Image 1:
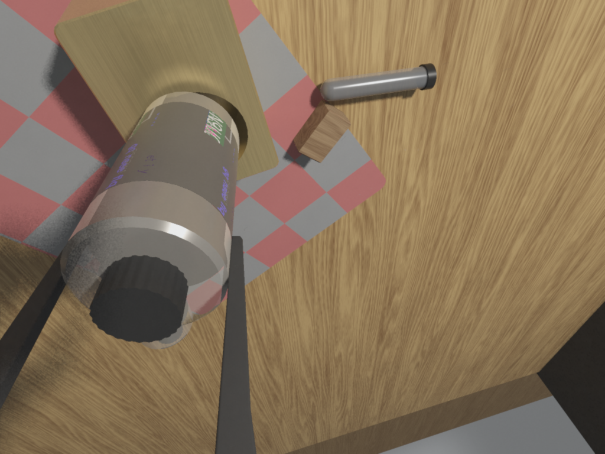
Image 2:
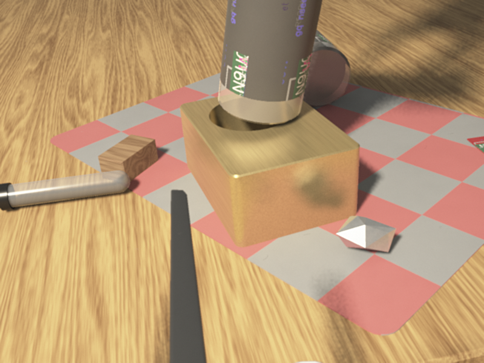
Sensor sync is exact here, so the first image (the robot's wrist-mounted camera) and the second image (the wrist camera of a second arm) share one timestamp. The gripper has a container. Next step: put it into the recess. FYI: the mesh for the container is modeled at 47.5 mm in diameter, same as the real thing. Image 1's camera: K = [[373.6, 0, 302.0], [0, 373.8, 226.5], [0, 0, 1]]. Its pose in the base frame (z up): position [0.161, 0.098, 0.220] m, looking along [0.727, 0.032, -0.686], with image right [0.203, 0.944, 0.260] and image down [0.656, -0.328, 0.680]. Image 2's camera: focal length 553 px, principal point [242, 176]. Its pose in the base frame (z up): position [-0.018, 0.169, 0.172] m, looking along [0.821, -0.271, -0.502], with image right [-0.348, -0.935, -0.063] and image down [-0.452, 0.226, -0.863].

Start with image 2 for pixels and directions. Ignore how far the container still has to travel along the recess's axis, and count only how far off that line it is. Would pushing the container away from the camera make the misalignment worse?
No

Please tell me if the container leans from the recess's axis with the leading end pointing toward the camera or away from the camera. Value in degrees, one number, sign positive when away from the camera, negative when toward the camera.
4

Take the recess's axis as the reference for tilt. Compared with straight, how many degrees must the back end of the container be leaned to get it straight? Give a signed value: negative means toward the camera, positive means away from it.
+4°

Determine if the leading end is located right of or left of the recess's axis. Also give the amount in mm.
Right, 5.0 mm

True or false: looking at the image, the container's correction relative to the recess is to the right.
False

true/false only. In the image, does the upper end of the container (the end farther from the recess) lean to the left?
false

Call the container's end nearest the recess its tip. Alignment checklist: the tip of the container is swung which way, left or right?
left
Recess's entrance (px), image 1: [201, 137]
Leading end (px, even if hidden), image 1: [191, 137]
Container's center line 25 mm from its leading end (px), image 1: [183, 162]
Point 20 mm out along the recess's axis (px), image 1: [204, 159]
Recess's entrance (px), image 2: [250, 112]
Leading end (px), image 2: [259, 105]
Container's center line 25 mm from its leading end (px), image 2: [265, 64]
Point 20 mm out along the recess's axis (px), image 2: [248, 80]
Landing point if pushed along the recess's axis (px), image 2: [259, 114]
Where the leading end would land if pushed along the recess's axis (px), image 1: [190, 132]

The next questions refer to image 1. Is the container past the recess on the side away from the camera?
No

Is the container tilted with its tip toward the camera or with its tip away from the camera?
It's tilted 5° with its tip away from the camera.

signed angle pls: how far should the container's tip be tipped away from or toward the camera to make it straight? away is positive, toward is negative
-5°
